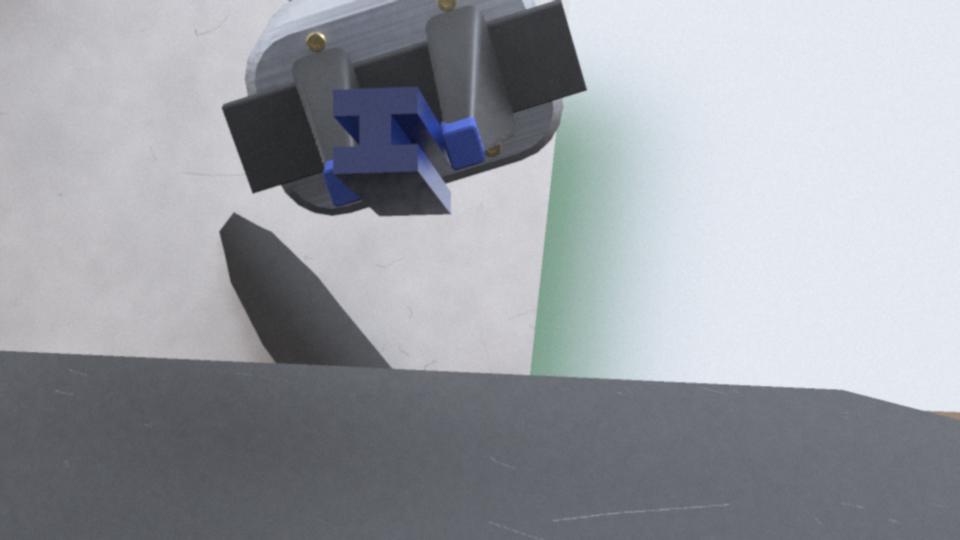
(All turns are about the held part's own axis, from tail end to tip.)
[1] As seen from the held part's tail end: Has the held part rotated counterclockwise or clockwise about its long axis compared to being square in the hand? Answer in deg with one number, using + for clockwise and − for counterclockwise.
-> -15.6
